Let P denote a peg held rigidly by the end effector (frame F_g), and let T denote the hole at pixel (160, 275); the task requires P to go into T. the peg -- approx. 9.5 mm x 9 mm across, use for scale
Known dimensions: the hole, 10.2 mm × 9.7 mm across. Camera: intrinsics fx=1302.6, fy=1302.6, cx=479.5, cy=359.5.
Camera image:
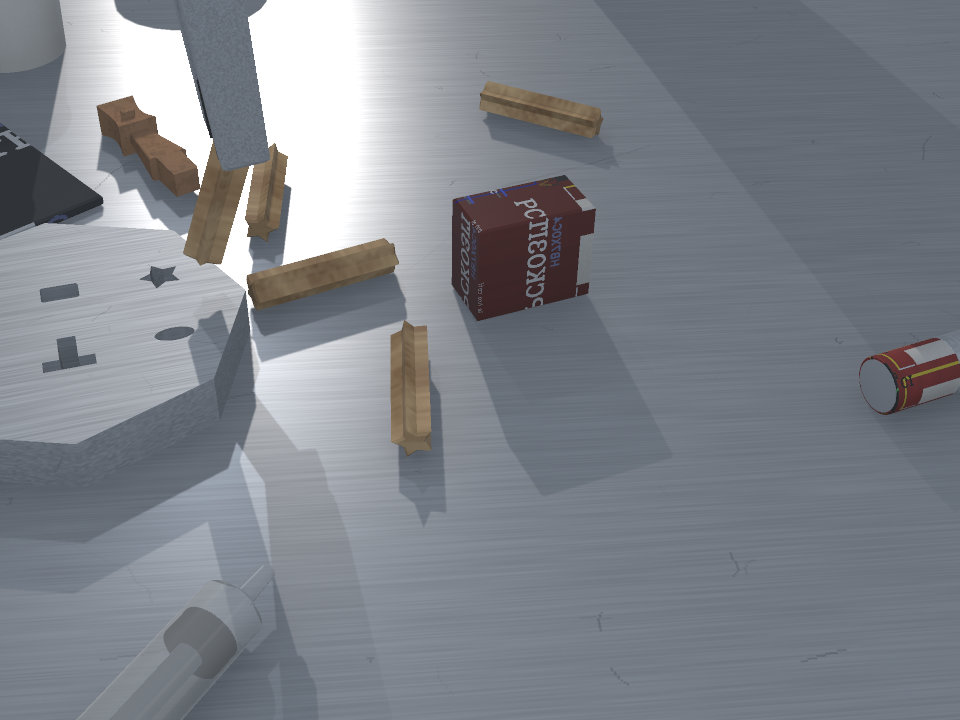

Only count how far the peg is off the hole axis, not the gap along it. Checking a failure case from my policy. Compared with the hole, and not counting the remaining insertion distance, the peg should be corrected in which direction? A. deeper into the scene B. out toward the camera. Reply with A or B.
A
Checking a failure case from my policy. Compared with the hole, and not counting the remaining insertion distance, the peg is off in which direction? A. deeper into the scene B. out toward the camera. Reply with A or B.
B
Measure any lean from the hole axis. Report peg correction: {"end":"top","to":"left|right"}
{"end":"top","to":"left"}
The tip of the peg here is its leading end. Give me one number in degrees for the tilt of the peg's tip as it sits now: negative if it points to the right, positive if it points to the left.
+20°
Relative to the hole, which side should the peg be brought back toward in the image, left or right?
Left
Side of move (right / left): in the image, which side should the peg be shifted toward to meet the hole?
Left
